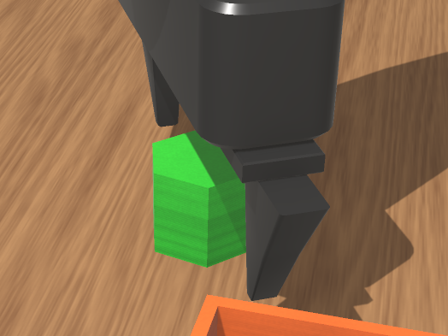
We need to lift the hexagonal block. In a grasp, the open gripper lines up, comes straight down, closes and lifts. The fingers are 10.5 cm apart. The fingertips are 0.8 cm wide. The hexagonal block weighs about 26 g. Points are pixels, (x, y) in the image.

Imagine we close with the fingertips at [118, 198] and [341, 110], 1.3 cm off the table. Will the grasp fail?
Yes.
